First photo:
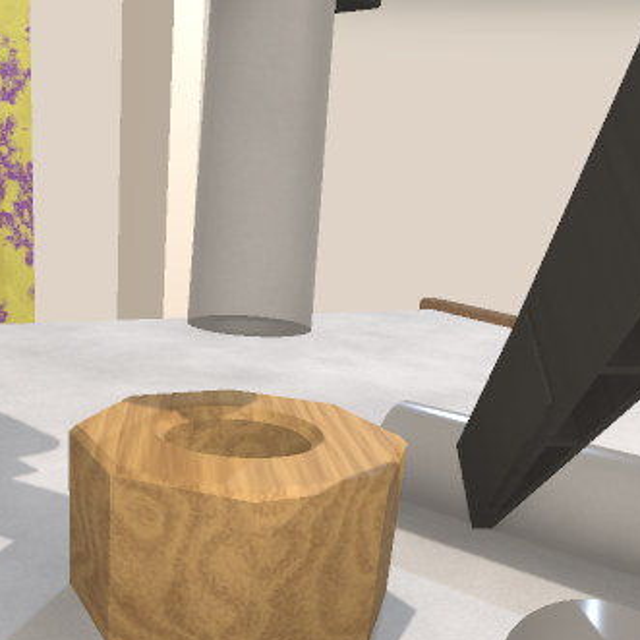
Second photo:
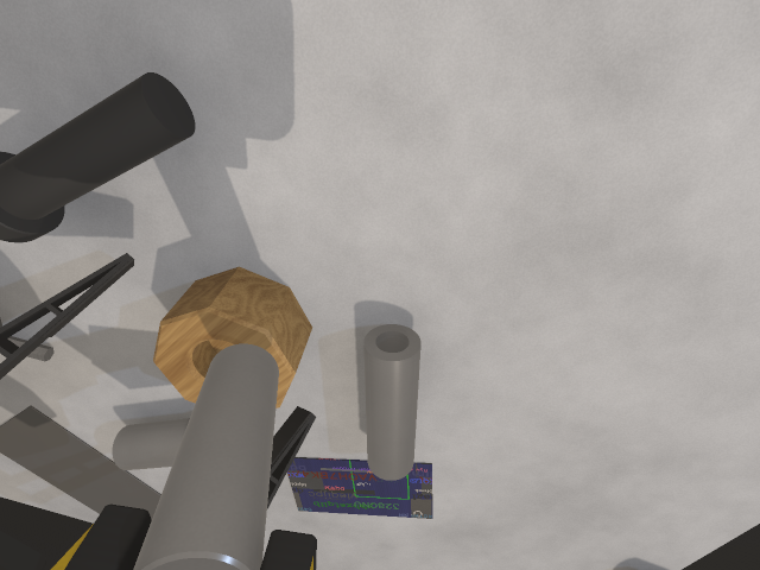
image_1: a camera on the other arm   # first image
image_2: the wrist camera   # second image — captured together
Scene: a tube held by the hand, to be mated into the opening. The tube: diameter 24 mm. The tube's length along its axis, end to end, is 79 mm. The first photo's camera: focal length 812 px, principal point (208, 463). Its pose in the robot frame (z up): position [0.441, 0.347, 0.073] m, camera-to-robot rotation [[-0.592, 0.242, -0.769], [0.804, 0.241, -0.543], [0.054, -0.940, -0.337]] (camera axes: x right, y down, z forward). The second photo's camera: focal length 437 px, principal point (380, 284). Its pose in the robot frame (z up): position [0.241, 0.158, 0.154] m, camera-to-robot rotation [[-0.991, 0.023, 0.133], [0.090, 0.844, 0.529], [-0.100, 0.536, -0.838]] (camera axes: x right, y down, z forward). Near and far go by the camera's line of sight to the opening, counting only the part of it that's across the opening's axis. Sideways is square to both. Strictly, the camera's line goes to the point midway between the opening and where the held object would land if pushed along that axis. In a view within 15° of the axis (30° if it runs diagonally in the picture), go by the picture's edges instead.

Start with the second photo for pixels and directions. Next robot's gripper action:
Tilt the tube's rear end 7° to the left and 18° away from the viewer, pivoting on its tip. Move the tube 8.3 mm to the left and 19.1 mm away from the viewer. Then slide it straight in.
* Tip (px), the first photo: (249, 326)
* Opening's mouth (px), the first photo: (238, 429)
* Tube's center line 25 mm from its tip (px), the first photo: (258, 197)
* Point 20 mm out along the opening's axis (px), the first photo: (246, 315)
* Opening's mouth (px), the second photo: (221, 368)
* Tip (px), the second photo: (244, 373)
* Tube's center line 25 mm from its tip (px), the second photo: (234, 418)
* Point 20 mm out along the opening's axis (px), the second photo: (199, 406)
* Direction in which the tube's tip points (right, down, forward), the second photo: [-0.17, -0.35, 0.92]
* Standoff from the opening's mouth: 14.4 mm
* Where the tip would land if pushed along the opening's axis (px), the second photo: (257, 347)
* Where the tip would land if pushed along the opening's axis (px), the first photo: (243, 399)
